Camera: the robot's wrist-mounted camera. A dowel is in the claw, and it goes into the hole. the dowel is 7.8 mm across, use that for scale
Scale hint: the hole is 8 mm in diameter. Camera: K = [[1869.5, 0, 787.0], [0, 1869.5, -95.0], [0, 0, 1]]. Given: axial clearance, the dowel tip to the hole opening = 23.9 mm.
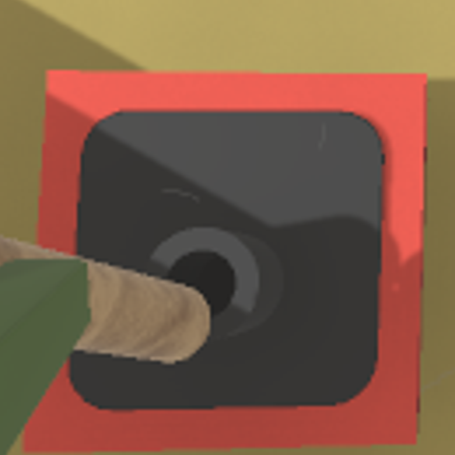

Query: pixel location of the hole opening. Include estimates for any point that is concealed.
(200, 284)
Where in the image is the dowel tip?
(174, 323)
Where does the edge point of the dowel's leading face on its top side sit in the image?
(177, 292)
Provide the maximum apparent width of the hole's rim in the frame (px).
73 px
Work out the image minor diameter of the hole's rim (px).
68 px
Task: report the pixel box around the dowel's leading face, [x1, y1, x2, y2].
[144, 292, 205, 355]
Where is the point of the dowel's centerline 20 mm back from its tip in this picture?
(107, 309)
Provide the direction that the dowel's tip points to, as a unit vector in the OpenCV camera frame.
[0.00, 0.28, 0.96]
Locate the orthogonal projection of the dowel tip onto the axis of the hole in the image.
(172, 286)
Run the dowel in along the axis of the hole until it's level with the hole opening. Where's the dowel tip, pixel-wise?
(202, 318)
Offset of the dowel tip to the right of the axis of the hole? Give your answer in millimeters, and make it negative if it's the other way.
0.5
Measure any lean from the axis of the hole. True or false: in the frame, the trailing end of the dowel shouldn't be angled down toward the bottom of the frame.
False
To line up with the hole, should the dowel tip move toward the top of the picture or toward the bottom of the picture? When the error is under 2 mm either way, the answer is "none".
up
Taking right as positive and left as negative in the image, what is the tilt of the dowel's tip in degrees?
10.3°
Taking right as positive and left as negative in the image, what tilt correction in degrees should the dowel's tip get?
-10.3°
